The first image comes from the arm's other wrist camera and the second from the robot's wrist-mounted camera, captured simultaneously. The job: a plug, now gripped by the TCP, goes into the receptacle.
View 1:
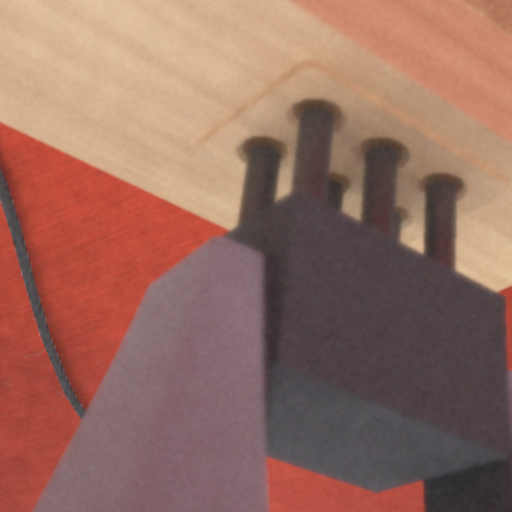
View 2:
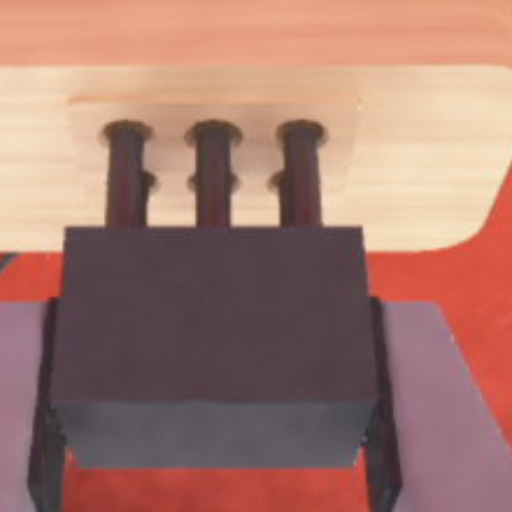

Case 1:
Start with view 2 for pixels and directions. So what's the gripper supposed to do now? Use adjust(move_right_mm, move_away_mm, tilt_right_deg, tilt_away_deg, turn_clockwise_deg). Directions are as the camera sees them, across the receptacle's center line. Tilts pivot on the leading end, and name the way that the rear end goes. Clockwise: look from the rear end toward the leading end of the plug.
adjust(0.0, 0.1, 0, 0, 0)

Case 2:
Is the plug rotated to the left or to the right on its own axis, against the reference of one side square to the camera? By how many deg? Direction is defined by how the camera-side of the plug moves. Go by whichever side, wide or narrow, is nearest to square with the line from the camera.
0°

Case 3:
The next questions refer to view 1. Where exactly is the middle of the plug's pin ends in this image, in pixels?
(354, 172)

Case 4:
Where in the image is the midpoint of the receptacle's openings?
(354, 171)

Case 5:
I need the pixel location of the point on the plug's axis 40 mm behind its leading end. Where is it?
(334, 434)

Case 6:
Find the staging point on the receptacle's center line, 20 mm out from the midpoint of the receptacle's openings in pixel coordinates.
(344, 291)

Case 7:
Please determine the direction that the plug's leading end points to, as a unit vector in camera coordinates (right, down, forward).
[0.07, -0.83, 0.55]

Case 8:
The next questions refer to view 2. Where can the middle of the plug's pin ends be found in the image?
(213, 161)

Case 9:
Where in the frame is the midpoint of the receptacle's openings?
(213, 161)

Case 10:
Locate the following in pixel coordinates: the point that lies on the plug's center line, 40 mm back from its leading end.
(214, 434)

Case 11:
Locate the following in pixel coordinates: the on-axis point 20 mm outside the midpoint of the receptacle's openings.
(213, 286)

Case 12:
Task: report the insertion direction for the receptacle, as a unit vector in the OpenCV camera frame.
[0.00, -0.84, 0.54]

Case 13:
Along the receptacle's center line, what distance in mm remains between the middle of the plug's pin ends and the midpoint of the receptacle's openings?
0 mm

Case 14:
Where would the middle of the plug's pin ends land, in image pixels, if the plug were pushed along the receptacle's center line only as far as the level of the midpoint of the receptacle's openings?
(213, 160)

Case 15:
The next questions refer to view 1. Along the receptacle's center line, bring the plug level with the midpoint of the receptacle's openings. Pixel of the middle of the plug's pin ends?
(354, 171)

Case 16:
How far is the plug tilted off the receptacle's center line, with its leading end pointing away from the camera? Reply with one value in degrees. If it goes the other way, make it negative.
0

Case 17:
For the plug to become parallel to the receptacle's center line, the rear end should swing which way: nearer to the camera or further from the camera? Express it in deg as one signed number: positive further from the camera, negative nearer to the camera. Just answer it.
0
